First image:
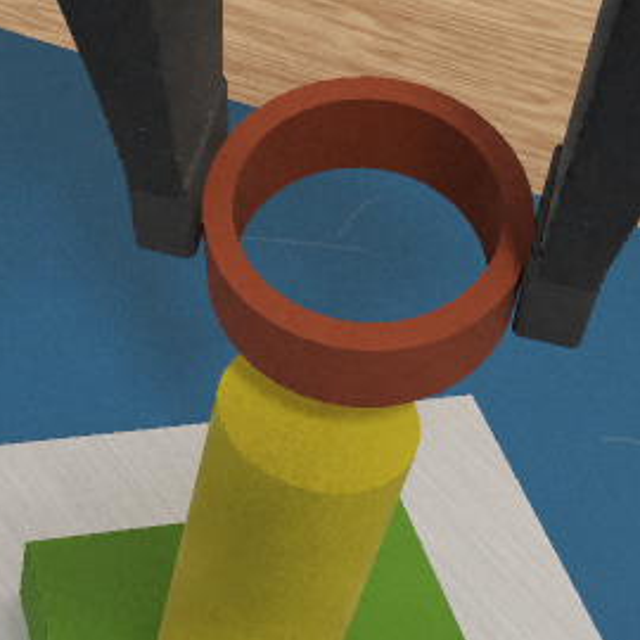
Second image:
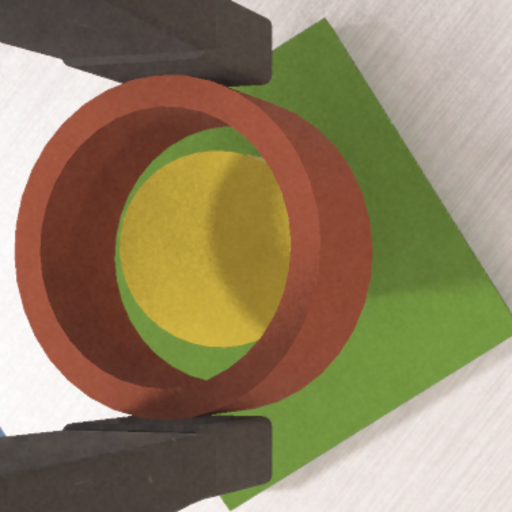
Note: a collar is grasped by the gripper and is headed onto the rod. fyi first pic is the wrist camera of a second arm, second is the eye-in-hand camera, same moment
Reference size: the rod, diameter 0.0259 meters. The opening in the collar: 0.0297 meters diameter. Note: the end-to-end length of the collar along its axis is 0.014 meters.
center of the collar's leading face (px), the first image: (359, 270)
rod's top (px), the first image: (318, 411)
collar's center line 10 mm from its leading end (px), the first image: (364, 225)
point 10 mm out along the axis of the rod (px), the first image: (335, 357)
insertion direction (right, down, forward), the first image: [-0.10, 0.74, 0.67]
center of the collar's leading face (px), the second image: (227, 254)
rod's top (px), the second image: (219, 249)
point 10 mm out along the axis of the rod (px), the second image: (204, 253)
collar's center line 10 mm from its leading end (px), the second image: (182, 249)
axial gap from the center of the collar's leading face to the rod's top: 20.5 mm
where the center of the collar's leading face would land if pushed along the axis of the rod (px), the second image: (254, 247)
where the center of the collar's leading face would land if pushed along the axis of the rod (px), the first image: (324, 385)
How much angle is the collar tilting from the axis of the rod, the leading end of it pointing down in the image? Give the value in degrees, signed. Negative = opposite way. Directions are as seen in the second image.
5.7
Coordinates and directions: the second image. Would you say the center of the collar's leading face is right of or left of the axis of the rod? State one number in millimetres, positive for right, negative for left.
4.7
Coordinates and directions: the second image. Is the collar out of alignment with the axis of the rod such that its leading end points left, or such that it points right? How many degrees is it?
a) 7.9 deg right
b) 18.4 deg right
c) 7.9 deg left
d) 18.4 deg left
b
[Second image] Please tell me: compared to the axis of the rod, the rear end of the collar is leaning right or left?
left
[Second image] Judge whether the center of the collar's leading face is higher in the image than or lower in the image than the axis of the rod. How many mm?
0.3 mm higher
